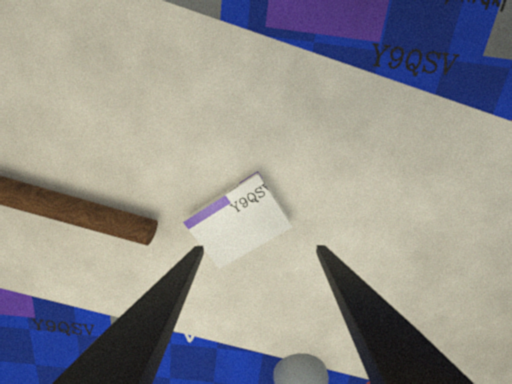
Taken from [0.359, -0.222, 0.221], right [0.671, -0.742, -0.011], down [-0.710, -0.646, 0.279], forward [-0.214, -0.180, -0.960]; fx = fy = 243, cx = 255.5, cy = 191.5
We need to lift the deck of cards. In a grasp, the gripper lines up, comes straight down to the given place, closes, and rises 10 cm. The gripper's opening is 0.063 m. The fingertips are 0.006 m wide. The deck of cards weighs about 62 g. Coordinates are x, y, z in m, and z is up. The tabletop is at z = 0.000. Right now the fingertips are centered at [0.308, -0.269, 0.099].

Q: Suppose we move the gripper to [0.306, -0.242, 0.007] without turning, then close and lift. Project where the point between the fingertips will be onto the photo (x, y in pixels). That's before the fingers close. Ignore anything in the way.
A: [235, 181]

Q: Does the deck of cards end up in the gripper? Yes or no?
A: No
